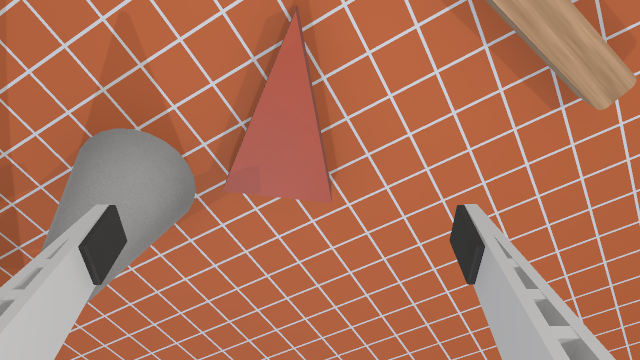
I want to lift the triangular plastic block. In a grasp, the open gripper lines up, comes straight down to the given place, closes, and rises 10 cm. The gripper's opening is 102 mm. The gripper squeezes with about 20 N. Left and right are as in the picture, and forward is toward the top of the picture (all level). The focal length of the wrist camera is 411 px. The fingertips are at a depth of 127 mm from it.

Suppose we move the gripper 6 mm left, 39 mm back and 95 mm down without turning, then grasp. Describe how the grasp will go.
It's held firmly, and lifts cleanly.
